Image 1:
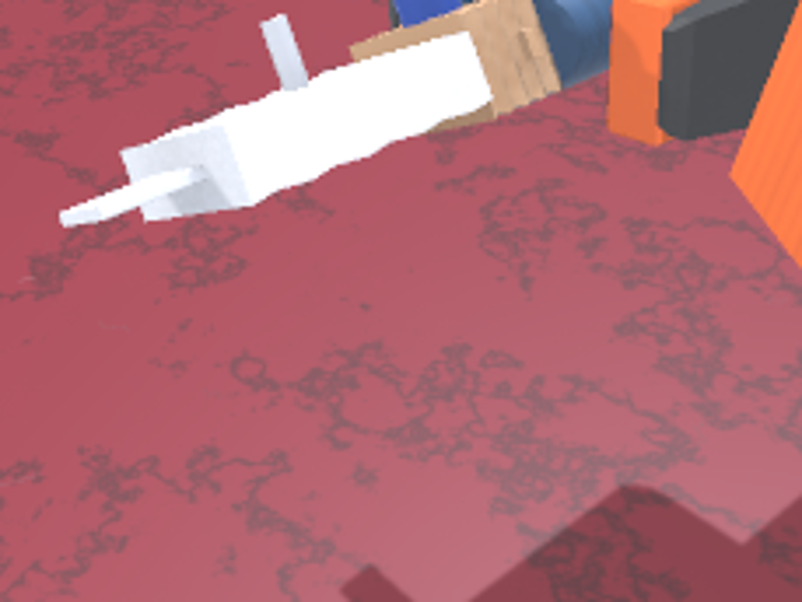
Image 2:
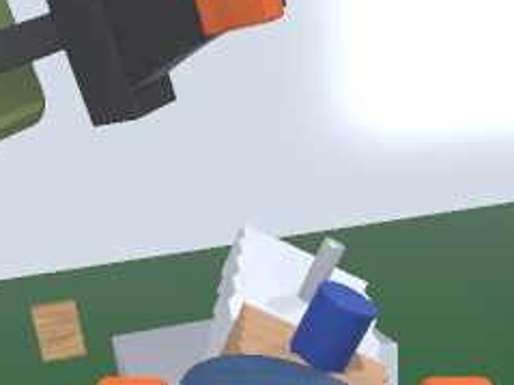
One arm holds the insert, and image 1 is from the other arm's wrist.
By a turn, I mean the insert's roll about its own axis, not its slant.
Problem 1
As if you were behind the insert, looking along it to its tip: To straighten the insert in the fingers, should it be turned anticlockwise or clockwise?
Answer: Anticlockwise
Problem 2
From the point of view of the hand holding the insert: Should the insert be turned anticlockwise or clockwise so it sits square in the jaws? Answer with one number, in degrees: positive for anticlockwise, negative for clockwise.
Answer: 25.3
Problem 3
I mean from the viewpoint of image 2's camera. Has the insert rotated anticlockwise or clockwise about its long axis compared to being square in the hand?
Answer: Clockwise
